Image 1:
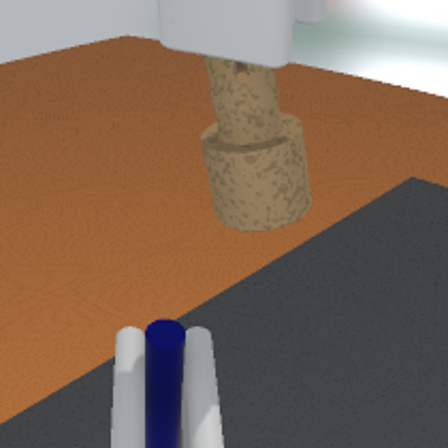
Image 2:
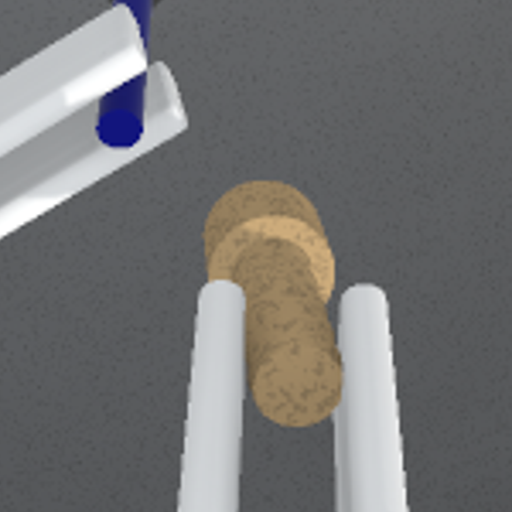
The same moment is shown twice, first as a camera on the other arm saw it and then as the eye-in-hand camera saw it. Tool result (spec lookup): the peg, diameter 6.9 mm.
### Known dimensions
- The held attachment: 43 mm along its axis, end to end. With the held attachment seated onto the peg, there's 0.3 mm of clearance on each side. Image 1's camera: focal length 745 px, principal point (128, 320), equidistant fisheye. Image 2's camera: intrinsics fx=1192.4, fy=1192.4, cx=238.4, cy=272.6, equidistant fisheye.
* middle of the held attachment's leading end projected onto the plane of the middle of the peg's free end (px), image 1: (254, 276)
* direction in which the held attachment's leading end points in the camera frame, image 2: [-0.07, -0.40, 0.91]
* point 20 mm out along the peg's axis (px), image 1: (167, 240)
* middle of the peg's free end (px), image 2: (119, 129)
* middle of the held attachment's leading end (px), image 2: (262, 235)
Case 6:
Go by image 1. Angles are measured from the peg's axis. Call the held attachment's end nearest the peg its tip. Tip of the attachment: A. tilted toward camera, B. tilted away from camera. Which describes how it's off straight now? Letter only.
A
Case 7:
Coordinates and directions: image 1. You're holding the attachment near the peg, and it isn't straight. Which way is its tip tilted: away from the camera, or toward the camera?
toward
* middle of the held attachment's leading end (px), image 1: (263, 207)
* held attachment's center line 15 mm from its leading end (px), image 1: (250, 125)
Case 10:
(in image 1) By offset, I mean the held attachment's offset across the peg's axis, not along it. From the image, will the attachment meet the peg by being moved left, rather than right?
Yes
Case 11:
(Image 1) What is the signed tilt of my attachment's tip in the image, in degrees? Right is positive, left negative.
13°
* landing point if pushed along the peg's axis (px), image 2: (257, 171)
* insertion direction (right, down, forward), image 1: [0.02, 0.70, 0.71]
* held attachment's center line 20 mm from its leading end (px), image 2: (276, 295)
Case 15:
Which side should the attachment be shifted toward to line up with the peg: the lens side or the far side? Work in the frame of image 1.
the lens side
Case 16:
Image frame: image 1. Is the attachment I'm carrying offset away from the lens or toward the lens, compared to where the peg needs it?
It's offset away from the lens.
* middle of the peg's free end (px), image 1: (165, 333)
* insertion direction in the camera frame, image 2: [-0.03, -0.63, 0.78]
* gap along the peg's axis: 16 mm
